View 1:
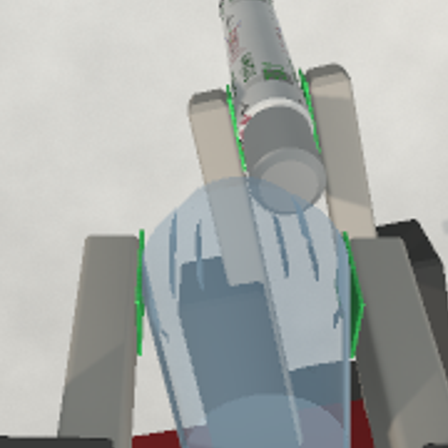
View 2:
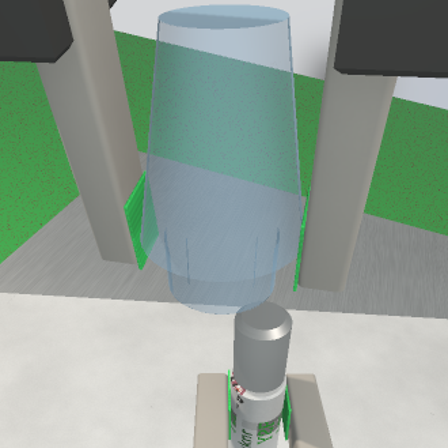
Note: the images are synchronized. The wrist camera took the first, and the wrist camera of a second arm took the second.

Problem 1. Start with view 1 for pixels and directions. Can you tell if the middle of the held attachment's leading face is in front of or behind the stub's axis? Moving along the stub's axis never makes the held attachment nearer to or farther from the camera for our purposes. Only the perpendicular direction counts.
behind

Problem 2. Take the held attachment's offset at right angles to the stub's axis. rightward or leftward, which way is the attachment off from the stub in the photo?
leftward

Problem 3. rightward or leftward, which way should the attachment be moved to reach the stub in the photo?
rightward
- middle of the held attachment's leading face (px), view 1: (238, 236)
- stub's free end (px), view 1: (288, 186)
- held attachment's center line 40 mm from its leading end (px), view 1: (261, 418)
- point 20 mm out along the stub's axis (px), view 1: (304, 251)
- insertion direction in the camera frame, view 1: [0.03, -0.47, 0.88]
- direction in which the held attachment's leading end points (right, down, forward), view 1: [0.03, -0.47, 0.88]
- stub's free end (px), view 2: (263, 314)
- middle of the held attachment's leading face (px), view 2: (221, 280)
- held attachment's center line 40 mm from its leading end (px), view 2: (223, 62)
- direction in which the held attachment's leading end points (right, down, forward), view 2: [0.02, 0.73, 0.68]
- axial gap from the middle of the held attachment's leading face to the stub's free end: 10.6 mm
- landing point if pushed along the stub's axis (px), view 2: (221, 318)
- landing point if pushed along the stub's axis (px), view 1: (234, 203)
